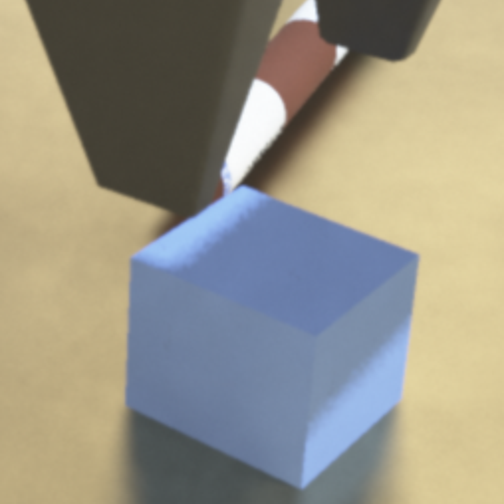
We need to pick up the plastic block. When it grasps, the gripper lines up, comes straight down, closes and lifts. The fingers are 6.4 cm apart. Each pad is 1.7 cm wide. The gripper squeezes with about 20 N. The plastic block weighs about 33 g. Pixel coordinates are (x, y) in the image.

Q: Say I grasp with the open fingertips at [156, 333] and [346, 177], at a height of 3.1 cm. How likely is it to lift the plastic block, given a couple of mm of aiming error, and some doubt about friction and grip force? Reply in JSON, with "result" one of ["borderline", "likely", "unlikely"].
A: {"result": "borderline"}
